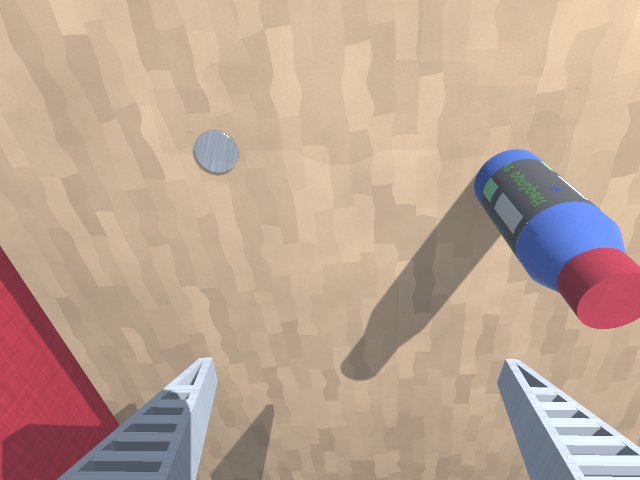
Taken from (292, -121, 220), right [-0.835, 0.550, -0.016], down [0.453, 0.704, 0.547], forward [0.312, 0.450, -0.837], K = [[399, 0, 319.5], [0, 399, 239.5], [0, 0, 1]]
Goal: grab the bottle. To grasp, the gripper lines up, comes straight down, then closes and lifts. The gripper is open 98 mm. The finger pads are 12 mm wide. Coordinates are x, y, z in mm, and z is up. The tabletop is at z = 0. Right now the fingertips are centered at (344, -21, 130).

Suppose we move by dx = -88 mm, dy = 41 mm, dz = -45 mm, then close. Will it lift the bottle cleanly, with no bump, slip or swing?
Yes
